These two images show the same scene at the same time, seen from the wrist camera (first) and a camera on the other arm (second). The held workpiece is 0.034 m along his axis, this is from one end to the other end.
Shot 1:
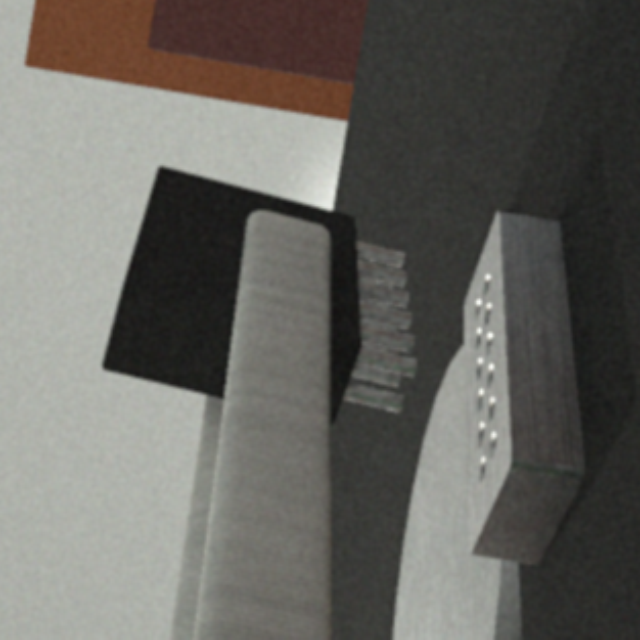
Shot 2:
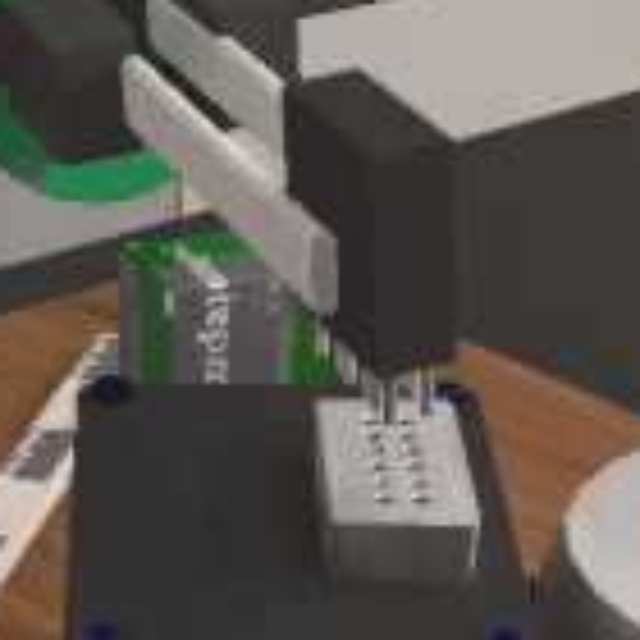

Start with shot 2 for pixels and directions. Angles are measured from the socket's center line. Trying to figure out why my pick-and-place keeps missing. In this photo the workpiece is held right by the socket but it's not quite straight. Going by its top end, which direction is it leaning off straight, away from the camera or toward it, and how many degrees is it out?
Toward the camera, 1.6°
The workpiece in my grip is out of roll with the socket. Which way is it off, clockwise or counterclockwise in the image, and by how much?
Counterclockwise, by 17.6°.
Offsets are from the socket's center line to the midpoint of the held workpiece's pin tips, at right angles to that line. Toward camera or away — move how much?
2 mm away from the camera.
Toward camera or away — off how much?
2 mm toward the camera.
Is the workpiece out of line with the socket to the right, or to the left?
left
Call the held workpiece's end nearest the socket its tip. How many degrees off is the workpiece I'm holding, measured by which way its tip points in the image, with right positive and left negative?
6.2°
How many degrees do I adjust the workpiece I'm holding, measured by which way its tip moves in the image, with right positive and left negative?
-6.2°
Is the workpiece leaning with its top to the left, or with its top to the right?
Top to the left
